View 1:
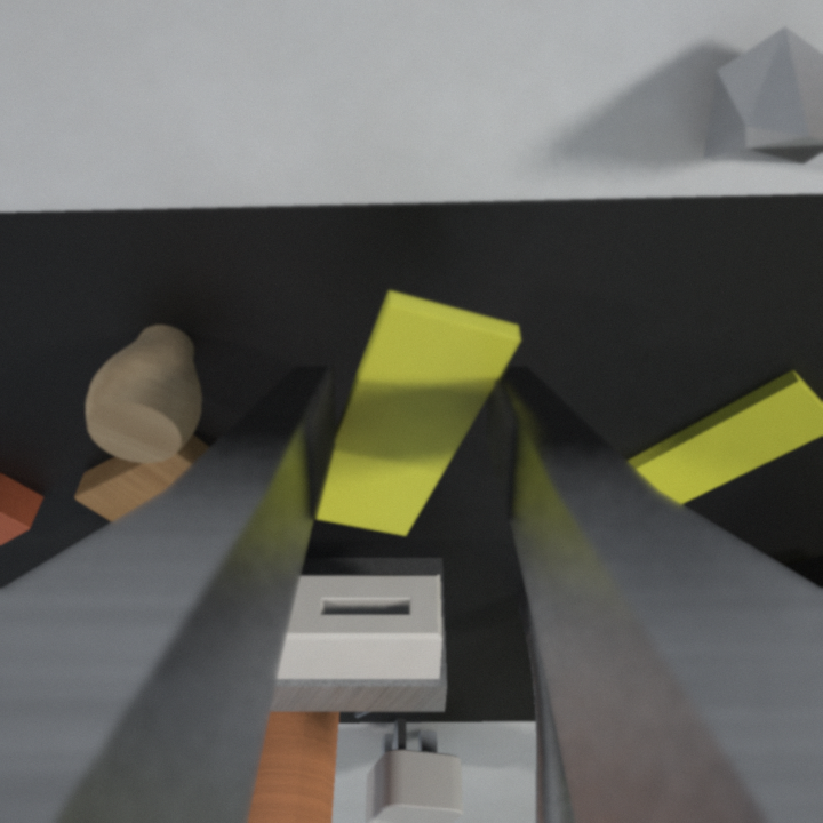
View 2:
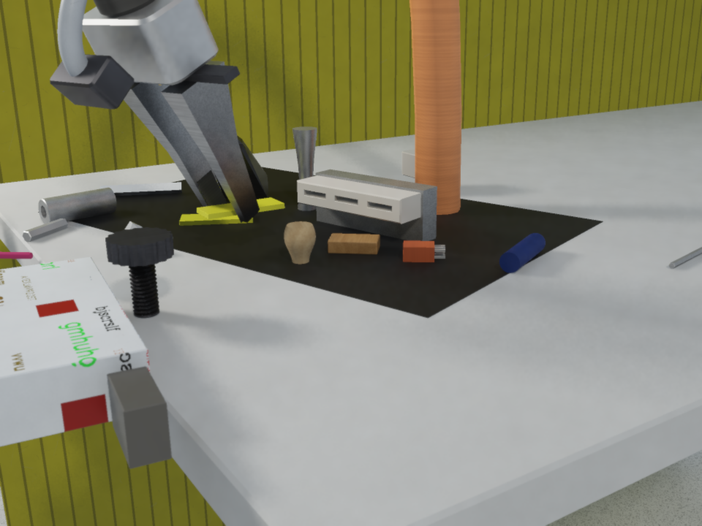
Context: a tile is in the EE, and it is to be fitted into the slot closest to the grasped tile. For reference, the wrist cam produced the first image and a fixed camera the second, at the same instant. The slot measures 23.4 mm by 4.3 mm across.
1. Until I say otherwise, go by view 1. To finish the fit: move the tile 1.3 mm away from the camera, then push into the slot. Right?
No. Swing the tile's back end 18.3° left and 2.9° away from the camera, pivoting on its tip. Then make that move, and push it straight in.
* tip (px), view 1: [356, 519]
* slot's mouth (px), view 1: [365, 606]
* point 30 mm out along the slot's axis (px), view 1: [359, 543]
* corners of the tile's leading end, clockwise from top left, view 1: [307, 503], [405, 522], [405, 536], [305, 517]
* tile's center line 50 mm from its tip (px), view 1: [432, 363]
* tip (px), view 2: [277, 202]
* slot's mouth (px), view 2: [314, 194]
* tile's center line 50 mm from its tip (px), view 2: [217, 211]
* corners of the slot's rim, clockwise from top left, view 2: [303, 189], [325, 193], [325, 199], [304, 195]
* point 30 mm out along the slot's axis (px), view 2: [288, 201]
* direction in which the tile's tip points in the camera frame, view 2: [0.85, -0.17, 0.50]
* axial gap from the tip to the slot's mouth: 41.6 mm
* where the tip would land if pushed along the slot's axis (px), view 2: [314, 192]
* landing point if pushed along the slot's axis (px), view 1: [365, 610]
